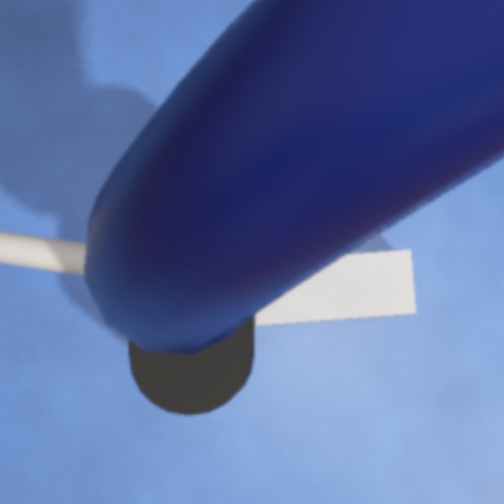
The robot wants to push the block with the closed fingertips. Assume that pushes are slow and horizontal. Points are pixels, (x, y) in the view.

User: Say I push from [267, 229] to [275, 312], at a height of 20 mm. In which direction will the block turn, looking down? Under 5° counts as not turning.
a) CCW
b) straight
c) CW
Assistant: a
